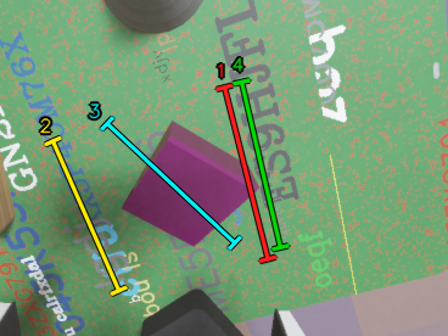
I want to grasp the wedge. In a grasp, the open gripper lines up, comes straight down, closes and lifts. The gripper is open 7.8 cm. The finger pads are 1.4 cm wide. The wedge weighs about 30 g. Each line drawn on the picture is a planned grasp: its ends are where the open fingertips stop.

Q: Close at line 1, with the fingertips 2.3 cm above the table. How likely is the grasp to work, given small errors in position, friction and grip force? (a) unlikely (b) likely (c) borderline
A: a
